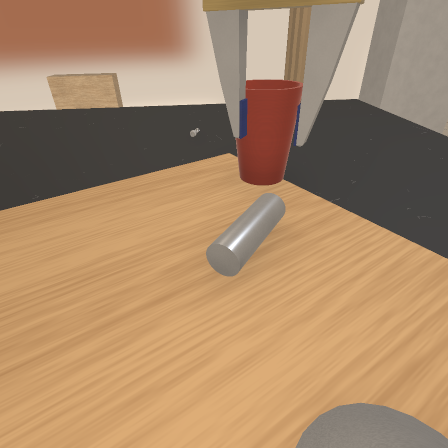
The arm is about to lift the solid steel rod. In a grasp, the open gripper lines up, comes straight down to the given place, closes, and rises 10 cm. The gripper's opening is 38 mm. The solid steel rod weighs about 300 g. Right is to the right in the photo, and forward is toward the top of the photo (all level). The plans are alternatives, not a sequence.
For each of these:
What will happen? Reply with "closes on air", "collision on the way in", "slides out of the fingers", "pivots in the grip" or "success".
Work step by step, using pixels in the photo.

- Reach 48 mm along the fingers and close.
Open fingertips: (243, 195) and (288, 205)
Their height above the table: 22 mm
Way in: clear.
The fingers overlap it by 3 mm from their tips.
They meet a corner or a slope.
That's too steep for friction to hold.
Answer: slides out of the fingers

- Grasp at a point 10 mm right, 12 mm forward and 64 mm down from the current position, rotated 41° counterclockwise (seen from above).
Open fingertips: (252, 211) and (294, 206)
Their height above the table: 6 mm
Way in: a finger hits the solid steel rod at (254, 201).
Answer: collision on the way in

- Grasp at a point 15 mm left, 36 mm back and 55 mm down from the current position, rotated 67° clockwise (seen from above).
Open fingertips: (249, 250) and (249, 219)
Their height above the table: 14 mm
Way in: a finger hits the solid steel rod at (255, 207).
Answer: collision on the way in

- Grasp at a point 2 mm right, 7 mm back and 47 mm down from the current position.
Open fingertips: (246, 198) and (292, 208)
Their height above the table: 23 mm
Way in: clear.
The fingers overlap it by 2 mm from their tips.
They meet a corner or a slope.
That's too steep for friction to hold.
Answer: slides out of the fingers

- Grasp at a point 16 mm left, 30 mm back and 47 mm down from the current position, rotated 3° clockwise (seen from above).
Open fingertips: (224, 212) and (272, 226)
Their height above the table: 23 mm
Way in: clear.
The fingers overlap it by 3 mm from their tips.
They meet a corner or a slope.
That's too steep for friction to hold.
Answer: slides out of the fingers

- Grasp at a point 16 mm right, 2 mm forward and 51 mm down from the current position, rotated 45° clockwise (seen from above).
Open fingertips: (273, 192) and (295, 213)
Their height above the table: 18 mm
Way in: clear.
The fingers overlap it by 5 mm from their tips.
They meet a corner or a slope.
That's too steep for friction to hold.
Answer: slides out of the fingers
